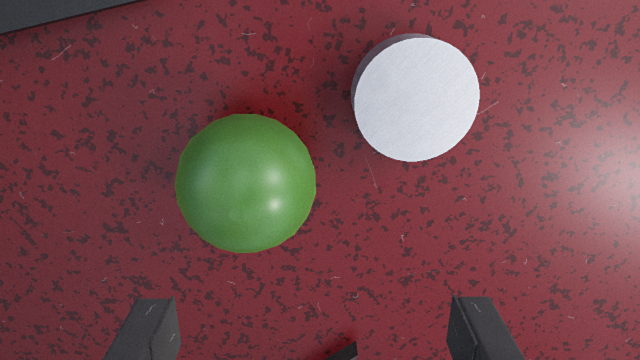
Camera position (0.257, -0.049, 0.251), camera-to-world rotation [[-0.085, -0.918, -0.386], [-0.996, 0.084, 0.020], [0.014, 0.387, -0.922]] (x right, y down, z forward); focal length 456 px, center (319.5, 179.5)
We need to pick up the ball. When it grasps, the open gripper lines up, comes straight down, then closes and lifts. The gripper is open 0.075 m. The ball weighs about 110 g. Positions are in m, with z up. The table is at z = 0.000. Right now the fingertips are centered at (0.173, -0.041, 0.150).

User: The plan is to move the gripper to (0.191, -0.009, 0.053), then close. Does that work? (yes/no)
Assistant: no

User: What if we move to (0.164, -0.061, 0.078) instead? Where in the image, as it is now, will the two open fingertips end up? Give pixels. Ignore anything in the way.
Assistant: (274, 221) and (449, 220)

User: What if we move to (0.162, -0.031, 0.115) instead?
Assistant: (183, 281) and (393, 280)
